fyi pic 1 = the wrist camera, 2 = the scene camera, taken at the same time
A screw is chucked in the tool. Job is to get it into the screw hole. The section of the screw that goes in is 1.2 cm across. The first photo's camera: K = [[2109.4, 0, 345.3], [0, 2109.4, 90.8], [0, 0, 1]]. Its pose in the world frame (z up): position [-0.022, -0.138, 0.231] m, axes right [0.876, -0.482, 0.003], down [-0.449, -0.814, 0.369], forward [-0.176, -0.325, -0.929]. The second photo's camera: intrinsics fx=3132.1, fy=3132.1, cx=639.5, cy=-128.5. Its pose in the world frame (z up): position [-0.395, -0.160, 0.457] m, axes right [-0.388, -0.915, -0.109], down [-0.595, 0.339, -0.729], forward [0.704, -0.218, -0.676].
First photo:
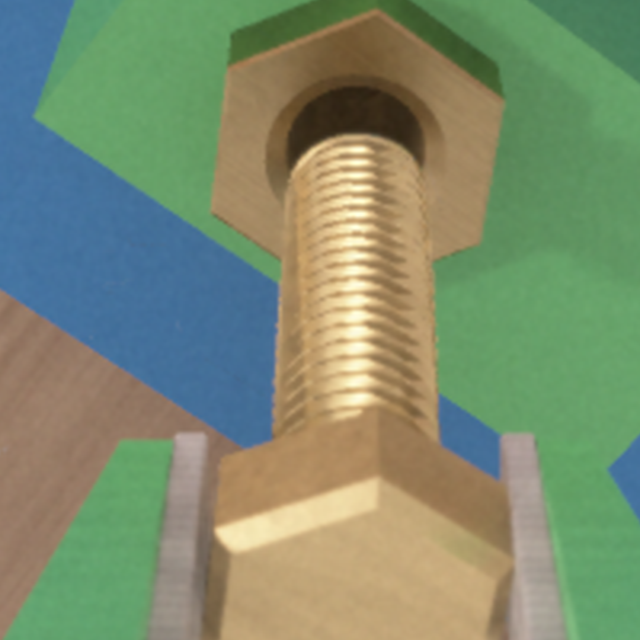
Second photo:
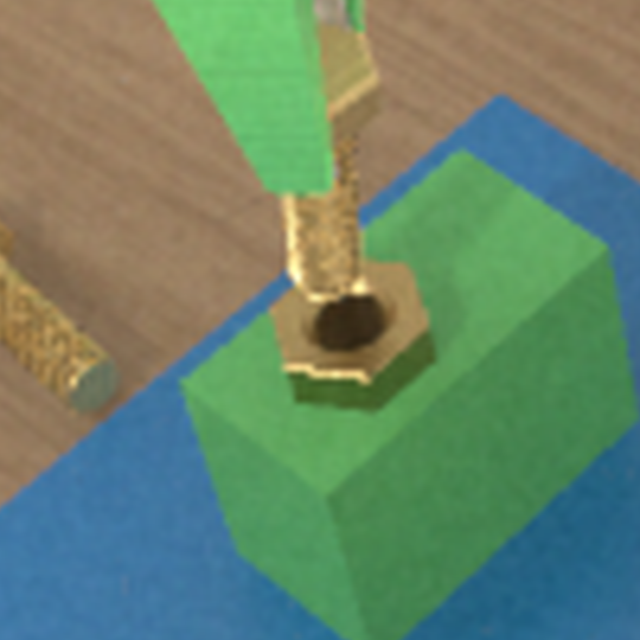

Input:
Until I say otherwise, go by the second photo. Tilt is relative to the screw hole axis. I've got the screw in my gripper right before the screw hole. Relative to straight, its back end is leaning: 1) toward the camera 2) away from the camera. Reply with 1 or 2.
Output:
1

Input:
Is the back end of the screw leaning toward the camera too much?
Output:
Yes

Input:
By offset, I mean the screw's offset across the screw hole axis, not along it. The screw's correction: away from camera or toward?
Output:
Toward the camera.

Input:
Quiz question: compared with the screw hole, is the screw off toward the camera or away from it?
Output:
Away from it
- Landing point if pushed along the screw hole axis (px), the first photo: x=356, y=140
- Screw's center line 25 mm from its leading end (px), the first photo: x=356, y=375
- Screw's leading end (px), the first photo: x=357, y=191
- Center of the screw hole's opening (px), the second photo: x=348, y=314

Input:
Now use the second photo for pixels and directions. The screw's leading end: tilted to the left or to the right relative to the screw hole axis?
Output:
Left

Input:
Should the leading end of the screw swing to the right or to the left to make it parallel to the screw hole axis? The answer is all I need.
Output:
Right
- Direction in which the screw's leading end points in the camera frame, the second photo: [-0.02, 0.72, 0.70]
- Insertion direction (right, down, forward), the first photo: [0.00, -0.37, 0.93]
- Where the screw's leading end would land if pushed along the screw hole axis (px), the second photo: x=337, y=314
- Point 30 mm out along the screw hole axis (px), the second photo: x=315, y=194
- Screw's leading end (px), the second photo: x=326, y=272
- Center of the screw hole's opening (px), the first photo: x=355, y=159
